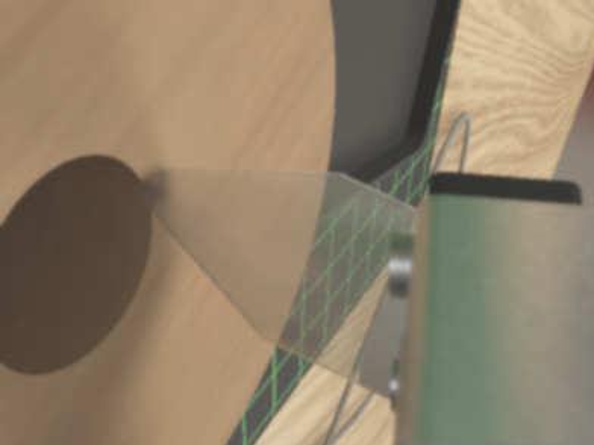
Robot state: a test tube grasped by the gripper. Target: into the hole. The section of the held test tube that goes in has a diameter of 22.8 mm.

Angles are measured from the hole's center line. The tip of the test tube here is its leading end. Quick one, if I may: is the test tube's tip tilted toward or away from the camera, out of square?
Toward
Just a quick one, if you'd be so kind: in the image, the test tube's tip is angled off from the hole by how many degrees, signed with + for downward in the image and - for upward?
-4°
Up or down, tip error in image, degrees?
Up 4°
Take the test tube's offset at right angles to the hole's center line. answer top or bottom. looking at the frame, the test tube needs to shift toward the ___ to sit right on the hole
bottom
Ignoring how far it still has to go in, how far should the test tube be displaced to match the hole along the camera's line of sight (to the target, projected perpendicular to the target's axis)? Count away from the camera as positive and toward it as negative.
-8.3 mm
